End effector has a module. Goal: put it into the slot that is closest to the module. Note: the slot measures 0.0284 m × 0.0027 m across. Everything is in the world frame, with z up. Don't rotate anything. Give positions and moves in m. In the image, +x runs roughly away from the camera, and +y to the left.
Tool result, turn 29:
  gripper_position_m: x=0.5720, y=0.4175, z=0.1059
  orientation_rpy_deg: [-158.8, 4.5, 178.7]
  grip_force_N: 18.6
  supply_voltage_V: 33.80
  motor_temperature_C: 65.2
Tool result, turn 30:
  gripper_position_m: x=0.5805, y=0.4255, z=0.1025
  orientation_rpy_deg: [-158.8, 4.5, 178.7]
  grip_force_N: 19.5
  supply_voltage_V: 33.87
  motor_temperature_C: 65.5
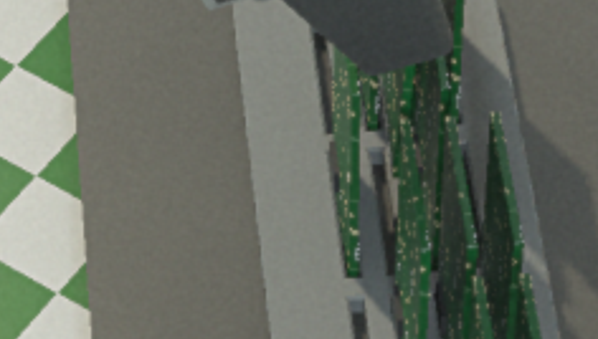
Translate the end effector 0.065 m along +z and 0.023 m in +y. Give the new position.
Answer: x=0.5805, y=0.4485, z=0.1675

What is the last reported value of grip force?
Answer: 19.5 N

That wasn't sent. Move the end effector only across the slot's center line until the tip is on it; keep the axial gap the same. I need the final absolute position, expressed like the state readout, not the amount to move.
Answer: x=0.5805, y=0.4255, z=0.1025
